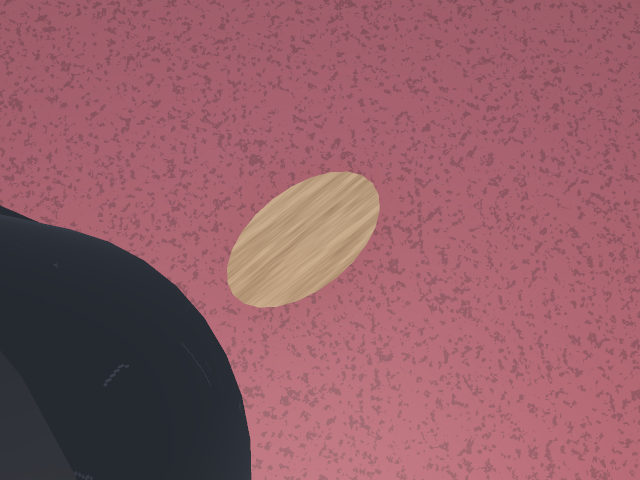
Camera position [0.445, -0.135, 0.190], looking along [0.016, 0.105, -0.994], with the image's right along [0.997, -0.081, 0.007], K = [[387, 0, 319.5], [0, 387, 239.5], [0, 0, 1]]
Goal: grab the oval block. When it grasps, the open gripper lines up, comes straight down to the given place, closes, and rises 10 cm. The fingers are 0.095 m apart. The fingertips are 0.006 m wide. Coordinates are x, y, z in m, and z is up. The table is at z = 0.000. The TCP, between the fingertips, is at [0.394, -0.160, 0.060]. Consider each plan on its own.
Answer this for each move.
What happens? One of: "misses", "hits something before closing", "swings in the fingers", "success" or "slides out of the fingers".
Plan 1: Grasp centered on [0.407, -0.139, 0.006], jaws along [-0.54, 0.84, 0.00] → slides out of the fingers
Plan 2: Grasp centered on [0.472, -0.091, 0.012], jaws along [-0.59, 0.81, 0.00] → slides out of the fingers
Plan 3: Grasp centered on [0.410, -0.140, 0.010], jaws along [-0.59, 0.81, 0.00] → slides out of the fingers
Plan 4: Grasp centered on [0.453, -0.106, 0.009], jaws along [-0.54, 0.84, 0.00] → success
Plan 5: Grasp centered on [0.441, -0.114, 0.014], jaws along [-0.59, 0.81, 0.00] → success
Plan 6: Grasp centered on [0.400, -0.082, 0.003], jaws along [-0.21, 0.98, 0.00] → hits something before closing
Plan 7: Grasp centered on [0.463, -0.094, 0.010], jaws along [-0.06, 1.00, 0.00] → slides out of the fingers
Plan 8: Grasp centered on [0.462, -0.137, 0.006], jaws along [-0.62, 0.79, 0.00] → hits something before closing
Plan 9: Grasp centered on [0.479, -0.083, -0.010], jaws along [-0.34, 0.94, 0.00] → hits something before closing
